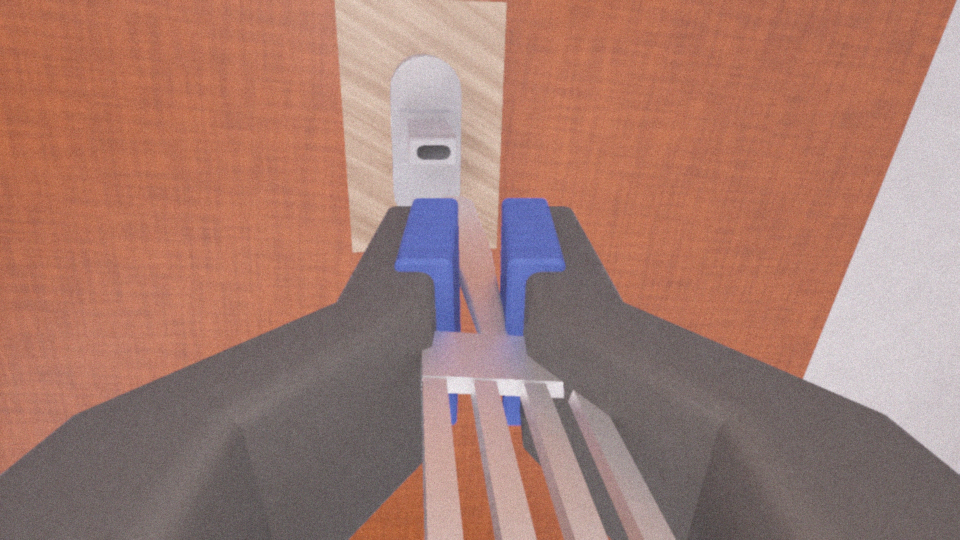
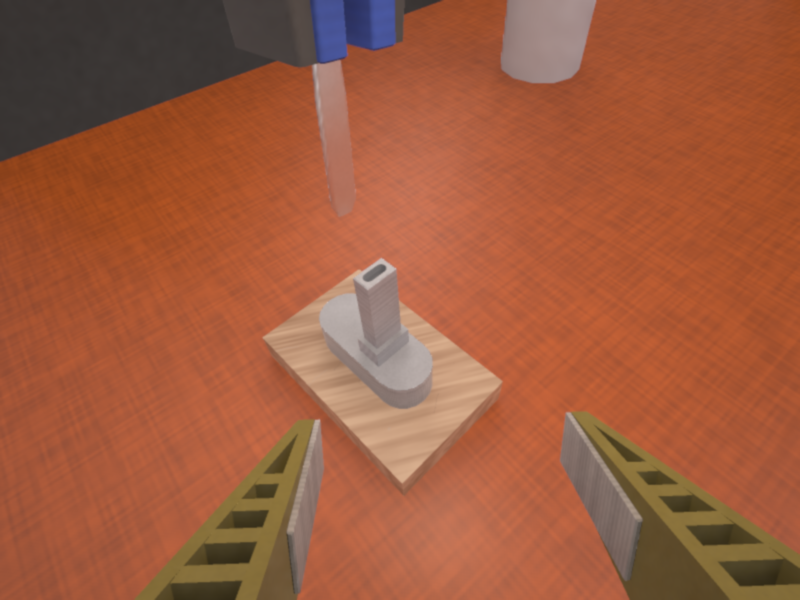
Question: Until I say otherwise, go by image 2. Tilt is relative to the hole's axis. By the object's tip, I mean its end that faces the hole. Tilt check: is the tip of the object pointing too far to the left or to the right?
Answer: left

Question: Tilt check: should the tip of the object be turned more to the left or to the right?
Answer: right

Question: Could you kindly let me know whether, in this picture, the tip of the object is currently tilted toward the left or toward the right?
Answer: The tip is tilted toward the left.

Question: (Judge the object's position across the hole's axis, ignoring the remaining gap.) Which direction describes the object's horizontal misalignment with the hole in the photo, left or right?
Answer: Left

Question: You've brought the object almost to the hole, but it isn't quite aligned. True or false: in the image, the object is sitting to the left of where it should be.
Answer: True

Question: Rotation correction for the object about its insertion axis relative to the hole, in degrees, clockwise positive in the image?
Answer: -6

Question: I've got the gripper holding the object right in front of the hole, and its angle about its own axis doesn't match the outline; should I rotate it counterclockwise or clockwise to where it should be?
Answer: Rotate it 6° counterclockwise.

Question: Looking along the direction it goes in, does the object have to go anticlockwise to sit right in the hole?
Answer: Yes

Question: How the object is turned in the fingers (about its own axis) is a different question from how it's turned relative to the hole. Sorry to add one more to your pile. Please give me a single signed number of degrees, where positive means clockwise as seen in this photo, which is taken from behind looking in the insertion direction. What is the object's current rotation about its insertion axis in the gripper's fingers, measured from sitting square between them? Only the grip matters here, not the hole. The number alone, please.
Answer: 7

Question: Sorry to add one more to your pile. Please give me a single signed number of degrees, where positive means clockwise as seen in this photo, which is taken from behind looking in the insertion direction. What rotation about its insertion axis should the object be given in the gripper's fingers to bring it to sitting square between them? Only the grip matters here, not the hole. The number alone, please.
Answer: -7

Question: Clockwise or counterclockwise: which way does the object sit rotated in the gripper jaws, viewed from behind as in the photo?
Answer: Clockwise

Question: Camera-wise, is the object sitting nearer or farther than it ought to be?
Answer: farther

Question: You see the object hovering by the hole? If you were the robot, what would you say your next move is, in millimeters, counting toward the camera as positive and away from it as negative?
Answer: +3.2 mm
